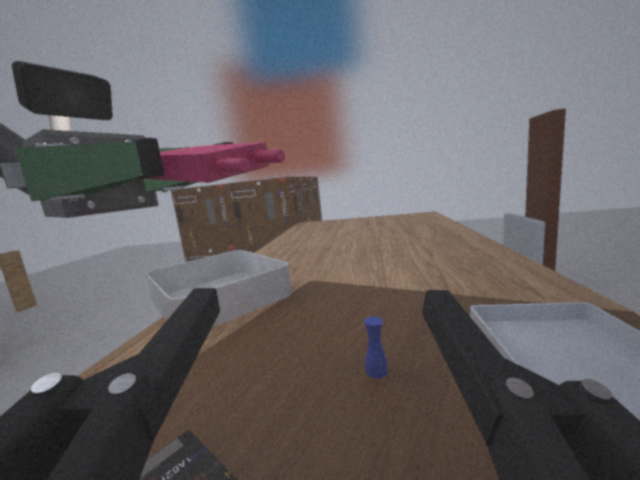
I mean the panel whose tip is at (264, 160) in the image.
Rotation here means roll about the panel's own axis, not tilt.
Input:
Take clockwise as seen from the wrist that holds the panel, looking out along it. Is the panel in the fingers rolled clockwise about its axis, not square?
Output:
yes
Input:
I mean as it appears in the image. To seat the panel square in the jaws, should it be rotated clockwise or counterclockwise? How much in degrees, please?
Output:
9.8 deg clockwise
